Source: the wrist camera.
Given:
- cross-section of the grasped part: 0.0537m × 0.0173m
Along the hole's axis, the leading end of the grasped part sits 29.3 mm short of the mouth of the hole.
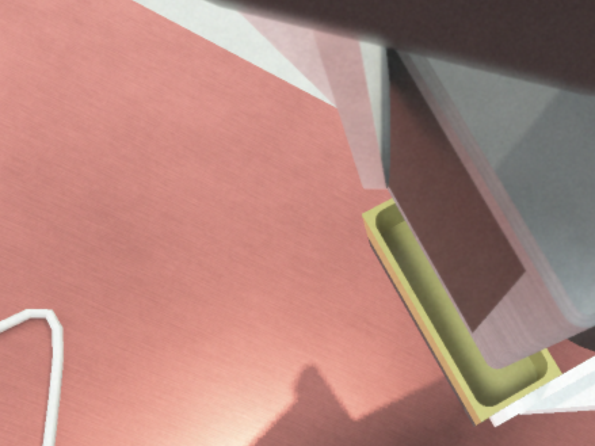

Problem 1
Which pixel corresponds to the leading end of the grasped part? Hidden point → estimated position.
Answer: [462, 238]
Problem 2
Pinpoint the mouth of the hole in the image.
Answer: [459, 292]
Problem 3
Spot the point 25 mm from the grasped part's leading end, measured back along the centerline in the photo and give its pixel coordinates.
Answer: [475, 201]
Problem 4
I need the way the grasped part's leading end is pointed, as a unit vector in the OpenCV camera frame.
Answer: [-0.05, 0.17, 0.98]
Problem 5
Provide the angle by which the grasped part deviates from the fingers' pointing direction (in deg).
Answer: 5
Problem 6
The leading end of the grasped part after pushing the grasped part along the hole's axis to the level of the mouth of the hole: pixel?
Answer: [456, 275]
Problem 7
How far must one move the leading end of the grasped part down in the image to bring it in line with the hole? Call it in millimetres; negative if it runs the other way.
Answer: 4.1
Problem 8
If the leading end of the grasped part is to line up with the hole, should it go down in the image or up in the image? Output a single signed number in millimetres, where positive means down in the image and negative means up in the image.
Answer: 4.1
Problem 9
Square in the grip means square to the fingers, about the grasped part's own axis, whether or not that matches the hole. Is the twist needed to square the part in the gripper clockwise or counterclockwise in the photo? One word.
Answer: clockwise
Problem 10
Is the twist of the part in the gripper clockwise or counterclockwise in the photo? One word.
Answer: counterclockwise
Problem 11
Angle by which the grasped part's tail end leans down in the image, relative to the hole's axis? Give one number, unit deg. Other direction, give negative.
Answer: 4
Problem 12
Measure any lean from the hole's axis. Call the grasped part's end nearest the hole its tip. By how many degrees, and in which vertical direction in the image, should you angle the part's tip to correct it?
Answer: 4° down
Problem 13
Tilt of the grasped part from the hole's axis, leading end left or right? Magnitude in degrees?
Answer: 2° left
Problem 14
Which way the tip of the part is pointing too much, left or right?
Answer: It points too much to the left.
